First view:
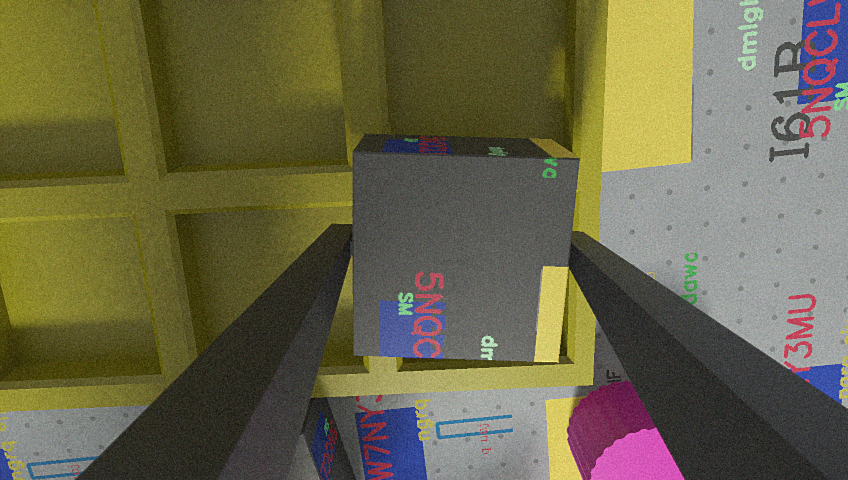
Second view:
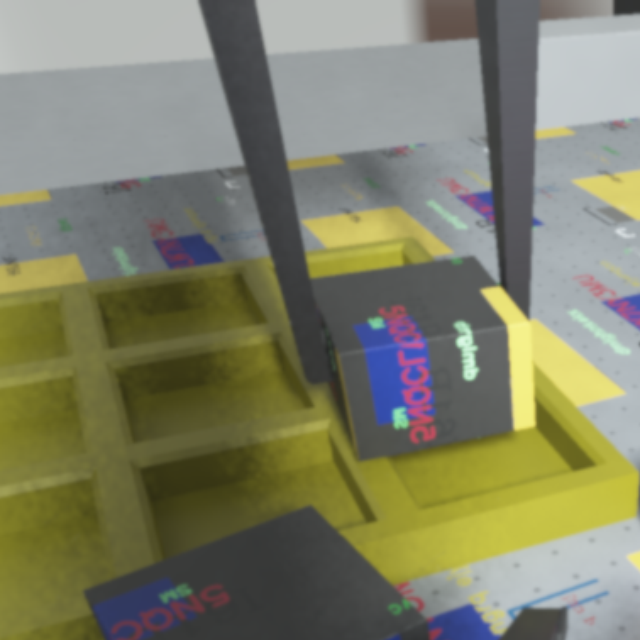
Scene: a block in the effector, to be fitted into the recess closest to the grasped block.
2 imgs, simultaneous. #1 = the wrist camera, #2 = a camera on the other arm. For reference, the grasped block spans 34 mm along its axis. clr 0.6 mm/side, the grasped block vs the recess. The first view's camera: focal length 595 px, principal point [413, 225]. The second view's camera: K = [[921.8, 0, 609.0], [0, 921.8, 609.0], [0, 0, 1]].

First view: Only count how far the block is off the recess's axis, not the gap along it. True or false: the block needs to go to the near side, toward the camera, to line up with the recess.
False
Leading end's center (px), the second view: [426, 402]
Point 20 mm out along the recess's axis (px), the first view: [492, 310]
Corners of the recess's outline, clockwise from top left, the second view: [366, 414], [525, 381], [598, 461], [423, 505]
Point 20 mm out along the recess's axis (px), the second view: [475, 378]

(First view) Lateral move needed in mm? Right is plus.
4 mm
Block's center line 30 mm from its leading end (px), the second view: [415, 312]
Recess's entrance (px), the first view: [484, 285]

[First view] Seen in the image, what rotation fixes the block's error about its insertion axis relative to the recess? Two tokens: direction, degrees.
anticlockwise 4

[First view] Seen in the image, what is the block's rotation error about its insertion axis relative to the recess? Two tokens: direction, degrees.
clockwise 4
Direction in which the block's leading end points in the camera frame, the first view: [0.02, -0.28, 0.96]
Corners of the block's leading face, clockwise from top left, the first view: [365, 133], [550, 138], [535, 309], [364, 304]
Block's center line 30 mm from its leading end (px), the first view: [459, 257]
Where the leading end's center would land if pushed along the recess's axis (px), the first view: [453, 222]

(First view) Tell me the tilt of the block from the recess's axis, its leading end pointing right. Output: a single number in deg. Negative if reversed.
1
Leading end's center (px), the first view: [453, 225]
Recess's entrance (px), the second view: [479, 437]
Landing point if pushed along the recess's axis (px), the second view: [427, 411]

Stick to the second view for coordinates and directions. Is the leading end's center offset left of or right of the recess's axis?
Left

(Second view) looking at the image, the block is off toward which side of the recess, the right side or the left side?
the left side
